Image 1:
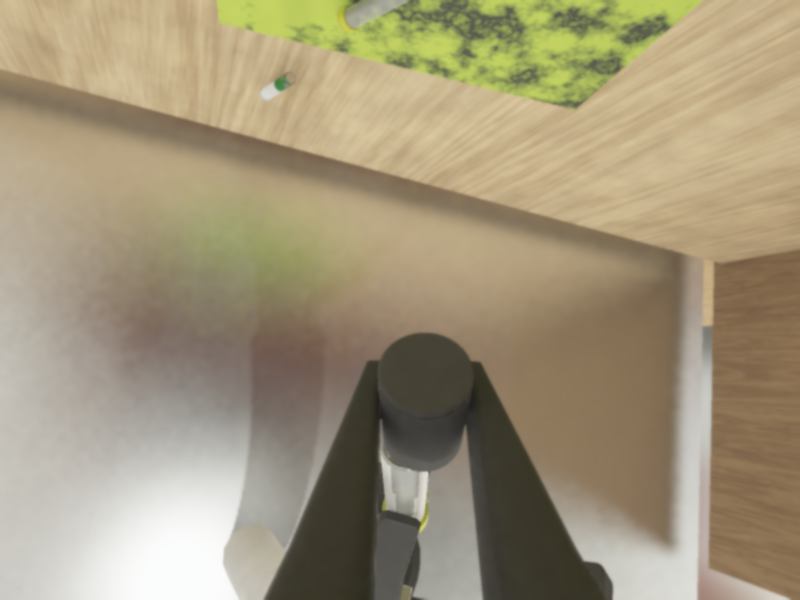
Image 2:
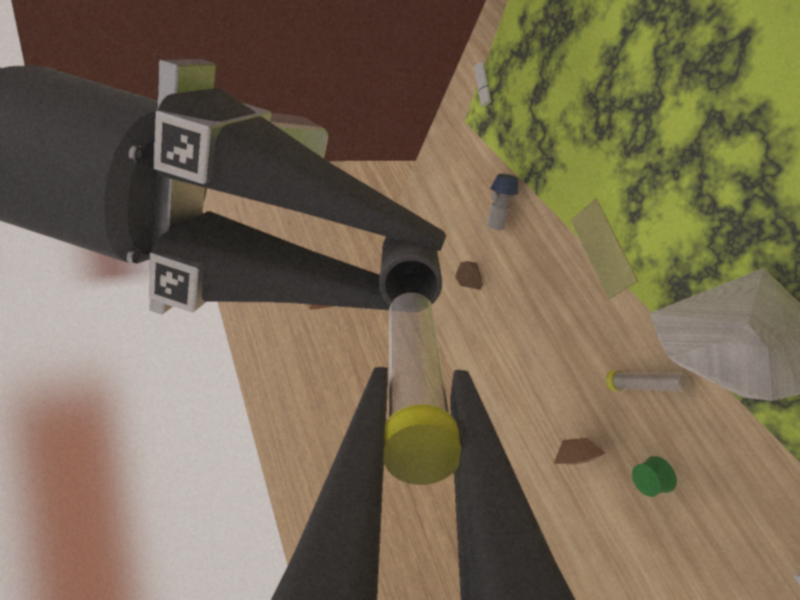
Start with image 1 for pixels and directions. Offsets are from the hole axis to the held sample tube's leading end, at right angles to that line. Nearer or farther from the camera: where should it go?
nearer
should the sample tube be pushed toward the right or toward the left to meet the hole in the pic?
toward the right
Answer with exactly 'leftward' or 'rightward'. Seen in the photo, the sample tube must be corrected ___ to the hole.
rightward
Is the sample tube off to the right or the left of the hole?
It's off to the left.
